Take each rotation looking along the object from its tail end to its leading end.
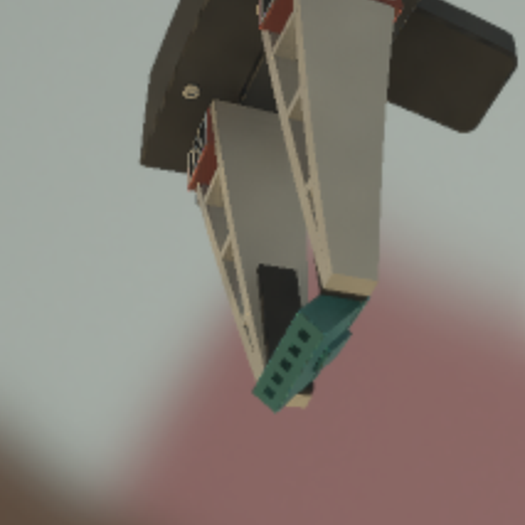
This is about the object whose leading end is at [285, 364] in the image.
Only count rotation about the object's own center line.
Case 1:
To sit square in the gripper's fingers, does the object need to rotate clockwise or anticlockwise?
clockwise
